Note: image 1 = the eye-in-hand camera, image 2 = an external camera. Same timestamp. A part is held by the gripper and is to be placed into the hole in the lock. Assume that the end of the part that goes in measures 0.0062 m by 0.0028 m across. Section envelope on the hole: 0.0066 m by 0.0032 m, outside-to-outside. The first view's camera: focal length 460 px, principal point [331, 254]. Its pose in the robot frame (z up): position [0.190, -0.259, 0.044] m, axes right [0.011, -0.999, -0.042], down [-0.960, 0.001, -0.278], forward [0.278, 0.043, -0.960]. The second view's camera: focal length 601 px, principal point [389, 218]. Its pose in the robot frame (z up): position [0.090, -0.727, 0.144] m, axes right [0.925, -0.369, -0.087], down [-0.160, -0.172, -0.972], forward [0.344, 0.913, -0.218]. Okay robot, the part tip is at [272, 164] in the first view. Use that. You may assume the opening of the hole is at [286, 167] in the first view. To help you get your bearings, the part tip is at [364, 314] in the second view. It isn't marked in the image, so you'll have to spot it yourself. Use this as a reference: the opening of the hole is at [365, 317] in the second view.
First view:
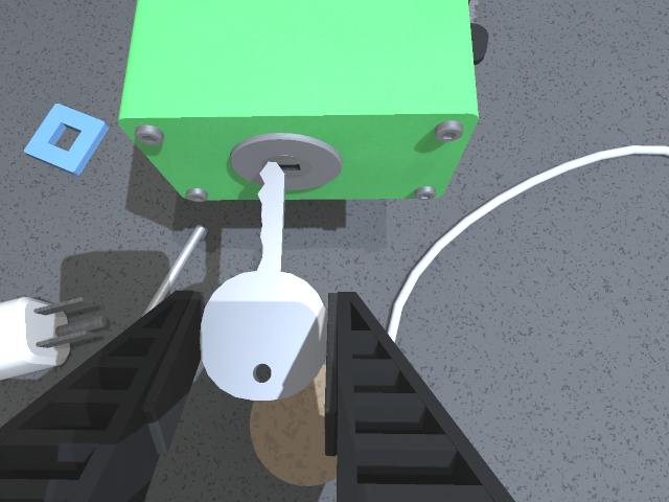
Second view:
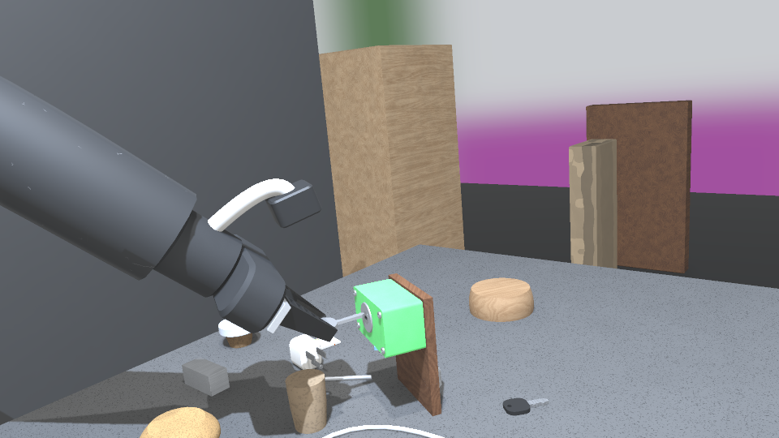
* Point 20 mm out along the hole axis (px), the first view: [283, 245]
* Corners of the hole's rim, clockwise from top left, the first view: [272, 164], [299, 164], [300, 170], [274, 170]
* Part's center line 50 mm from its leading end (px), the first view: [263, 378]
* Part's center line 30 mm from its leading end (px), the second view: [332, 323]
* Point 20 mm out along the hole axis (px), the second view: [344, 322]
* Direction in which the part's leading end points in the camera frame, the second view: [0.92, -0.22, 0.32]
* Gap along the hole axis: 0.2 mm
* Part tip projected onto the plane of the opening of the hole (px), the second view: [364, 314]
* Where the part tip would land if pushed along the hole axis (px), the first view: [272, 163]
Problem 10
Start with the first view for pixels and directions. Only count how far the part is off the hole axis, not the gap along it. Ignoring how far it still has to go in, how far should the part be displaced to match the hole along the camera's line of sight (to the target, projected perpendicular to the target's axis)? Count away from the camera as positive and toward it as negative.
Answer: +1.7 mm
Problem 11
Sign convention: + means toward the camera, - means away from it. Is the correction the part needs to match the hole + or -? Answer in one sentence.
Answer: The correction is -.
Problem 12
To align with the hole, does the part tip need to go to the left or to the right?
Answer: Right
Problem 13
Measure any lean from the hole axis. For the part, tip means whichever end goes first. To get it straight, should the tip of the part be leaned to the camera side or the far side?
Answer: Lean it 3.6° to the far side.
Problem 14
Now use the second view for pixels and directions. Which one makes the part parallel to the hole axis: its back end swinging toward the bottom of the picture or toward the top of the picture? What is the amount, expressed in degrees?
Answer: Up, 3.2°
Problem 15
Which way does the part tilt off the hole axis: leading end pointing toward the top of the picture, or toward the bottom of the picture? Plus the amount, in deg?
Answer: Up, 3.2°
